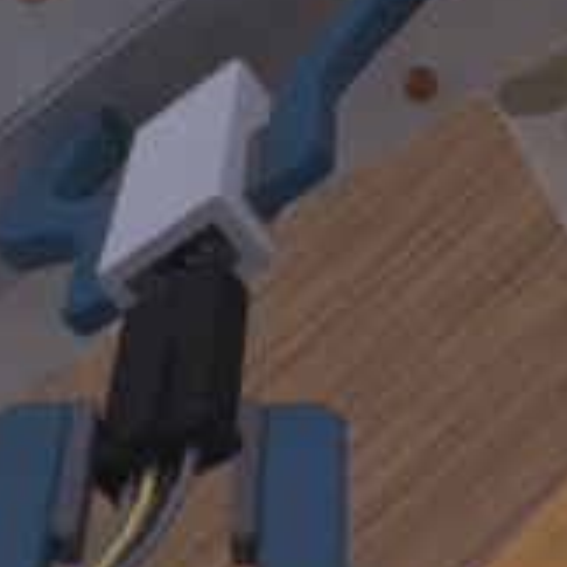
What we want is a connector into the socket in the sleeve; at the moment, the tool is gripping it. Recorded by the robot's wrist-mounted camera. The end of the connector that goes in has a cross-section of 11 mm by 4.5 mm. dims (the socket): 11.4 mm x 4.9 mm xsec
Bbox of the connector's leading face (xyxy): [124, 254, 250, 340]
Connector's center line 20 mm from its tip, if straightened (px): [166, 420]
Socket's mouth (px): [183, 271]
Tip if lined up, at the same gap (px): [174, 320]
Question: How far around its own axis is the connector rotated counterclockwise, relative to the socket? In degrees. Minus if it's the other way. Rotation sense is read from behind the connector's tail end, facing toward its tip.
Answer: -4
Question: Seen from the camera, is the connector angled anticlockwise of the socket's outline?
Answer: No
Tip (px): [187, 298]
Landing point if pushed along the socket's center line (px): [195, 250]
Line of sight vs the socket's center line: 28 degrees
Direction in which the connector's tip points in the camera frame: [0.05, -0.70, 0.71]
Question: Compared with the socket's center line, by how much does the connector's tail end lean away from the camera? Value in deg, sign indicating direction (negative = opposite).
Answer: 6
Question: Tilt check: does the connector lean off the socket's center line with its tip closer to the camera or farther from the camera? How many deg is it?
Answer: Closer, 6 degrees
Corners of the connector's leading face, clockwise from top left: [124, 307], [222, 254], [250, 290], [153, 340]
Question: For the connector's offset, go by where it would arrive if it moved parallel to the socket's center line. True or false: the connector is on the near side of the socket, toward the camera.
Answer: True
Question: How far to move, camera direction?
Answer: 2.5 mm away from the camera.
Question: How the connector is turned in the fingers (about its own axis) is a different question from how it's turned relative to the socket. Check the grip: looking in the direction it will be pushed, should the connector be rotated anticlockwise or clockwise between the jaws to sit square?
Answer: It should be rotated clockwise between the jaws.
